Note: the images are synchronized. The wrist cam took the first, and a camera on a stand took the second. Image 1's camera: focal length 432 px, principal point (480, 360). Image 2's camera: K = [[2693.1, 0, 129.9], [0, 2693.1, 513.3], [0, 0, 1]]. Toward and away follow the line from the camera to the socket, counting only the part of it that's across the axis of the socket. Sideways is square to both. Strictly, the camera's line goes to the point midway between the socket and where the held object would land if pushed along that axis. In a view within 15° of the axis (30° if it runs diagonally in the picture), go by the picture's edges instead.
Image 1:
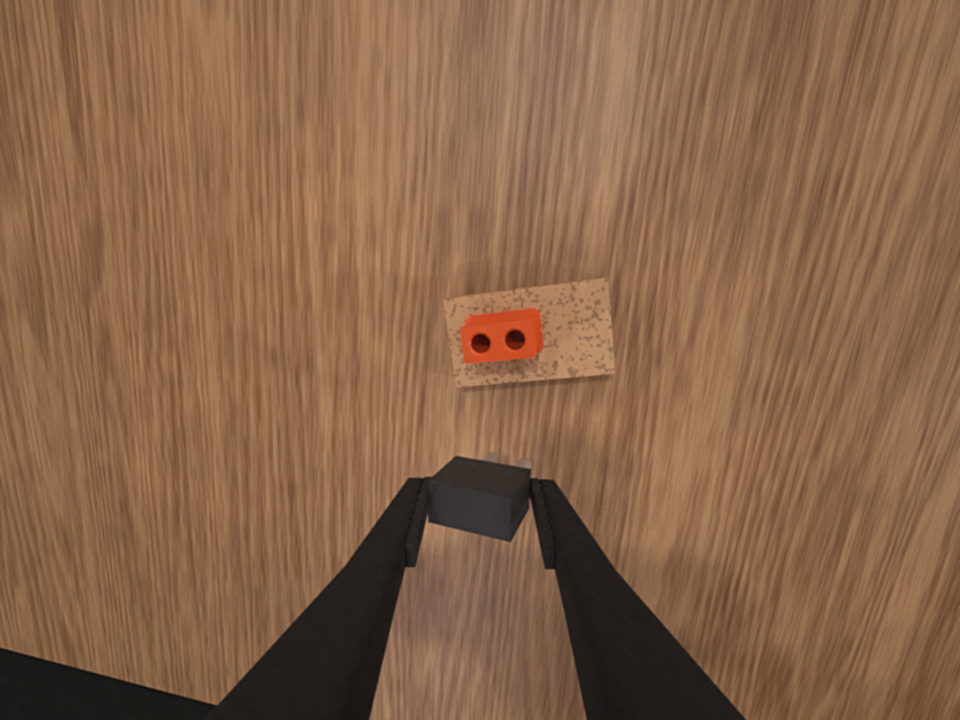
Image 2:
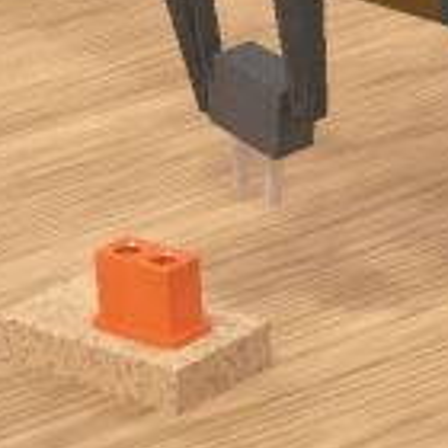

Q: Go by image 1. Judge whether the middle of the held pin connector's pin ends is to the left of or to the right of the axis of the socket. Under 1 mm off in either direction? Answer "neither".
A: right

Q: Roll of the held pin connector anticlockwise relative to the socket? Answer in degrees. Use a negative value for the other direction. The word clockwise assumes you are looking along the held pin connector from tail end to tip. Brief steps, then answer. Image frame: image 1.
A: Across its tip, its midline runs from (486, 457) to (530, 464)
Matched to the socket, that would run from (486, 460) to (530, 461)
So it's rolled about 8° clockwise
Answer: -8

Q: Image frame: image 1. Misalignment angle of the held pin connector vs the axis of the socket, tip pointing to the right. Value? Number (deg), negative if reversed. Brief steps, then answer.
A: Tip at (508, 460)
30 mm back along its center line: (476, 499)
If it were straight, that would be at (496, 505)
The difference has a component of 20.4 px to the left
At about 3.5 px/mm, that's 20.4 / 3.5 = 5.8 mm
Its tail end leans asin(5.8 / 30) = 11° that way, so its tip points to the right
Answer: 11

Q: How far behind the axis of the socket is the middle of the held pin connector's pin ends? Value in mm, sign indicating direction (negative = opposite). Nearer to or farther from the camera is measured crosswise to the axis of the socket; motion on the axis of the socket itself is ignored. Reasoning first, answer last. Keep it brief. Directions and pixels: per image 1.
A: Image 1: tip at (508, 460), socket at (497, 342)
Image 2: tip at (257, 192), socket at (146, 253)
Let g be the gap along the axis, d the offset away from image 1's camera, and s the offset to the right in image 1
s ≈ 19.1 mm
In image 1 it looks 30.0 mm out along the axis: 0.21 g + 0.93 d - 0.29 s = 30.0
In image 2 it looks 13.7 mm out along the axis: 0.93 g + 0.12 d + 0.35 s = 13.7
Solving: g = 2.7 mm, d = 37.6 mm
Answer: 37.6
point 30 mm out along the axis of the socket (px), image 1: (482, 360)
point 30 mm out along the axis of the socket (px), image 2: (138, 139)
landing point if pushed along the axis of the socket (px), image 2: (257, 201)
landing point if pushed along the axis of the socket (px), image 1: (509, 457)

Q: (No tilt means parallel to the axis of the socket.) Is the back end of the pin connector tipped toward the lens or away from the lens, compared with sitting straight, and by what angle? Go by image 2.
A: Toward the lens, 10°

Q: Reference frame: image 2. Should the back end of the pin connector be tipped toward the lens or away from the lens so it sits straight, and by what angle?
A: Away from the lens, 10°
